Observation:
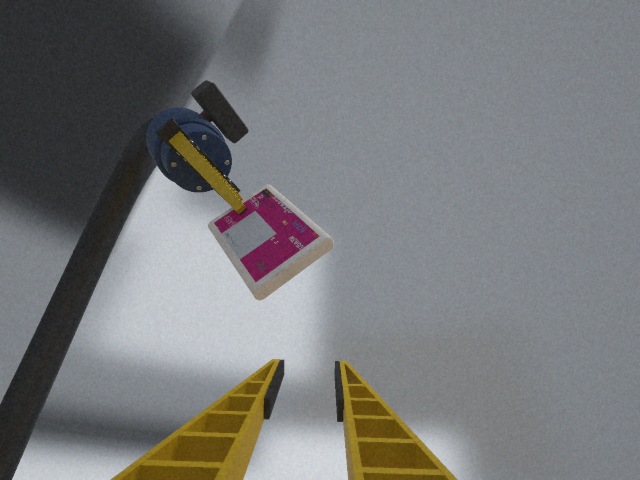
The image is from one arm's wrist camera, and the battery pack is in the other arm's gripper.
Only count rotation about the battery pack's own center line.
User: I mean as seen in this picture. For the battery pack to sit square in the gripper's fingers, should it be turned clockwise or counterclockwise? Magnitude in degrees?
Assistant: Counterclockwise, 11 degrees
